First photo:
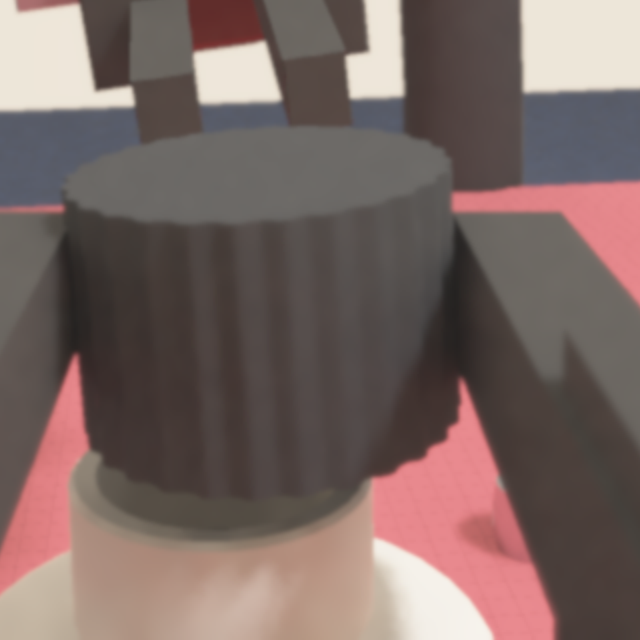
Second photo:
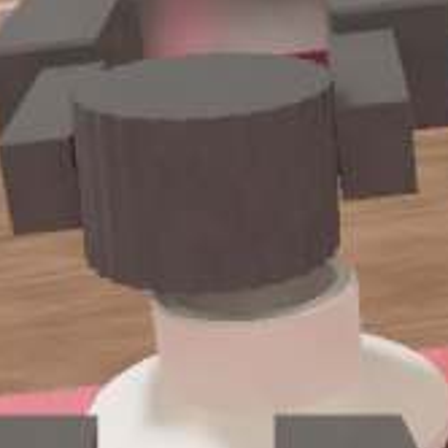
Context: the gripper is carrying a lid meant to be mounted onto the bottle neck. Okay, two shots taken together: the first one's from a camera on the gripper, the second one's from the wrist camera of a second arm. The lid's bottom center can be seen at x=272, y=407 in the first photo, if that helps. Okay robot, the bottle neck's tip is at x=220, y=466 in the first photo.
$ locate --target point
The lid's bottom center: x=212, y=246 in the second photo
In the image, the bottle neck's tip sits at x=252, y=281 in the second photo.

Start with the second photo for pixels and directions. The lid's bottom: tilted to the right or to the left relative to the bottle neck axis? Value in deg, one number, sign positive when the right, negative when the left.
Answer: -3
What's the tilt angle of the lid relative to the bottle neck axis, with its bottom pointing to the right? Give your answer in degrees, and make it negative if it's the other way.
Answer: -3
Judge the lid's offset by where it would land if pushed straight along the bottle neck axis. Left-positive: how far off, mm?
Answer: 5.8 mm
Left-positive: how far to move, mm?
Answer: -5.8 mm
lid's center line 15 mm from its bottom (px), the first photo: x=263, y=274
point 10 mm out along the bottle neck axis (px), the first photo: x=218, y=379
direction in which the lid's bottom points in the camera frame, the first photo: [0.07, 0.98, 0.16]
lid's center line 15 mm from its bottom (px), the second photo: x=206, y=155
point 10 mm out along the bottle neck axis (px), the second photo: x=246, y=222
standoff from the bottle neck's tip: 0.65 cm
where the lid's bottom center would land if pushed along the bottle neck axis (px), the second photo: x=216, y=284
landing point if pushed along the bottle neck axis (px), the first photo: x=273, y=464
